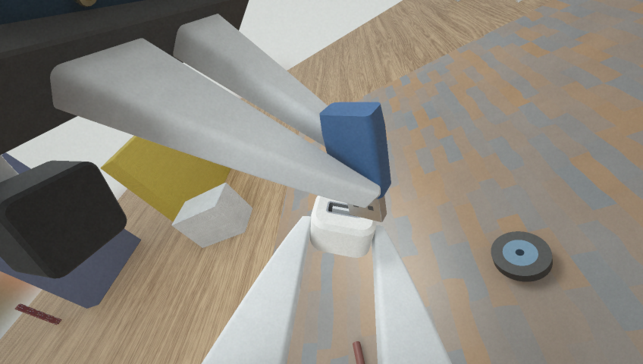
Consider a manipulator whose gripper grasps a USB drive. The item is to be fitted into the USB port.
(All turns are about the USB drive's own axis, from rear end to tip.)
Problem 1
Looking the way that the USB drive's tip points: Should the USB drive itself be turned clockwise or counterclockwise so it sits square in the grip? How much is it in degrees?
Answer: counterclockwise, 20°
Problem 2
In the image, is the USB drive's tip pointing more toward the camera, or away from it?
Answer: away
